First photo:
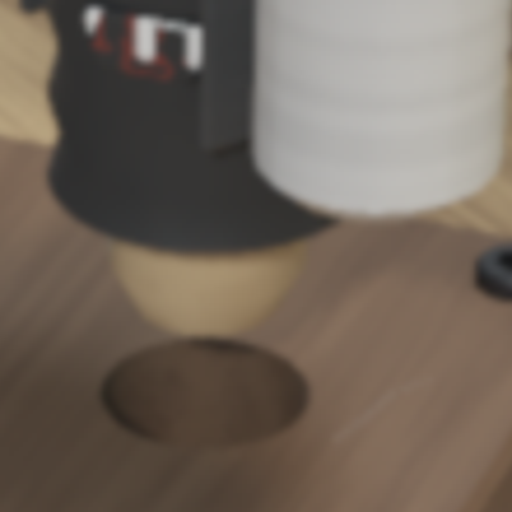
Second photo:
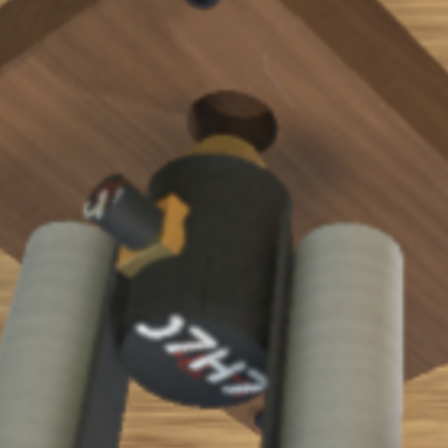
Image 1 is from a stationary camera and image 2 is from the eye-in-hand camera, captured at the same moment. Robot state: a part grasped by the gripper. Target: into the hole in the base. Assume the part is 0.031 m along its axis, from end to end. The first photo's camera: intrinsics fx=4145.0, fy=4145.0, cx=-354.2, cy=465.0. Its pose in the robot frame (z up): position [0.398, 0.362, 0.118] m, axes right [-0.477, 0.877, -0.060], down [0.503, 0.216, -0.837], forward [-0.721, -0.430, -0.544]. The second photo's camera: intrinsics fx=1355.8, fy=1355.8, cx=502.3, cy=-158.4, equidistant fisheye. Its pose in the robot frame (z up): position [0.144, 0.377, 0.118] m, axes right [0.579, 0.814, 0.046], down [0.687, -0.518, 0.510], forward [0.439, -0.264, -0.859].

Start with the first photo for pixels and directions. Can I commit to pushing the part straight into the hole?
Yes. It's lined up and straight, so slide it straight in.
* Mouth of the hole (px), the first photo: (205, 392)
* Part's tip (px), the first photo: (206, 298)
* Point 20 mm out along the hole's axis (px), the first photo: (210, 66)
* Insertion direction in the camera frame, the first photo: [0.06, 0.84, 0.54]
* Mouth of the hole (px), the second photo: (231, 125)
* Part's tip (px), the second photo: (226, 159)
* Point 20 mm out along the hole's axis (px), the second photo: (213, 246)
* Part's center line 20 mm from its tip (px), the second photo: (207, 286)
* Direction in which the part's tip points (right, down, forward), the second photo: [-0.05, -0.51, 0.86]
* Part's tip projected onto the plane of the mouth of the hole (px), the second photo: (231, 125)
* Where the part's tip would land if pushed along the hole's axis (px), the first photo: (205, 392)
